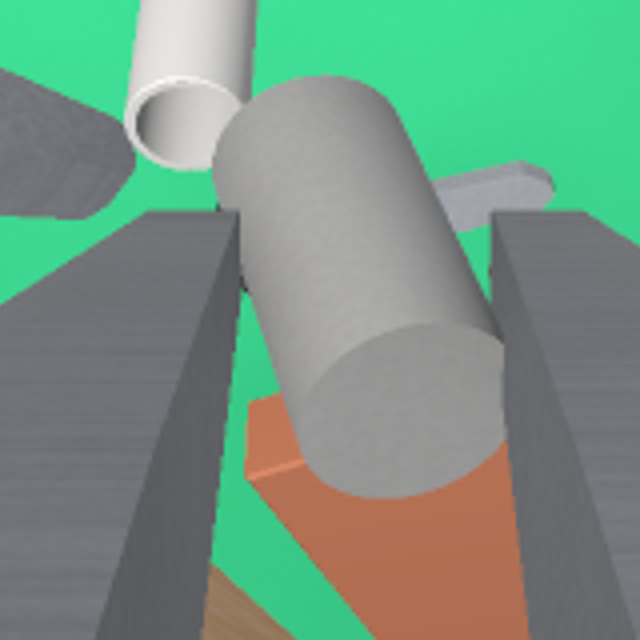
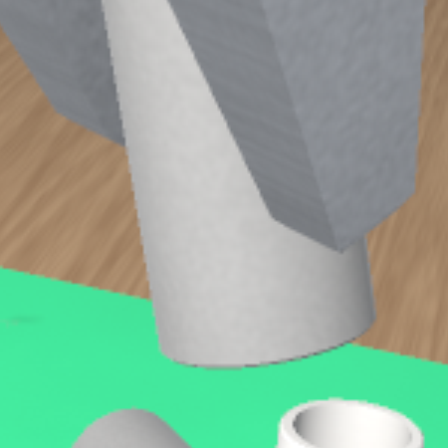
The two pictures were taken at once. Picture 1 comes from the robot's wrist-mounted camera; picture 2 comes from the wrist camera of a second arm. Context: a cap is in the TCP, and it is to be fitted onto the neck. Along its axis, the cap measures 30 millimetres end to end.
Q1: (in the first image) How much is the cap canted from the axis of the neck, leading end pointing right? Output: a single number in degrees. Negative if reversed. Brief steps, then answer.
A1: Leading end at (308, 156)
30 mm back along its center line: (410, 410)
If it were straight, that would be at (299, 453)
The difference has a component of 106.7 px right
At about 14.73 px/mm, that's 106.7 / 14.73 = 7.2 mm
Its back end leans asin(7.2 / 30) = 14° that way, so its leading end points left
Answer: -14
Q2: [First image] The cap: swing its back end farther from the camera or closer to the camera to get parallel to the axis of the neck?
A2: farther
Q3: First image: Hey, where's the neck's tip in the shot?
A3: (186, 126)
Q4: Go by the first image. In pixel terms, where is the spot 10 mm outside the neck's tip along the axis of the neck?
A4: (178, 212)
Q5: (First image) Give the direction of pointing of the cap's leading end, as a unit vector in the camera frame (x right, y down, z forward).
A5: [-0.25, -0.57, 0.78]
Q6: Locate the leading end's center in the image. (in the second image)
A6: (267, 334)
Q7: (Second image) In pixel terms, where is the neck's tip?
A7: (352, 429)
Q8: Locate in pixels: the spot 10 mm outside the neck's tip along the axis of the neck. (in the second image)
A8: (370, 298)
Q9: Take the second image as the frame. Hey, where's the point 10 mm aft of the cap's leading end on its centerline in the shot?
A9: (247, 201)
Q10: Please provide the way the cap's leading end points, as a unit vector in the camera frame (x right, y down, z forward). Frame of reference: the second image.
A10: [0.19, 0.93, 0.32]
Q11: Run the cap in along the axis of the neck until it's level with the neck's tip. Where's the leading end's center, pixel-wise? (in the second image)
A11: (262, 375)
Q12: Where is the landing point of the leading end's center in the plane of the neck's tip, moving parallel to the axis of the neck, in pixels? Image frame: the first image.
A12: (309, 128)
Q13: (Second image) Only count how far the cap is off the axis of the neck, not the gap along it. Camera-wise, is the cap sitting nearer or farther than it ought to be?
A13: farther
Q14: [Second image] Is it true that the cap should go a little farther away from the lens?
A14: No
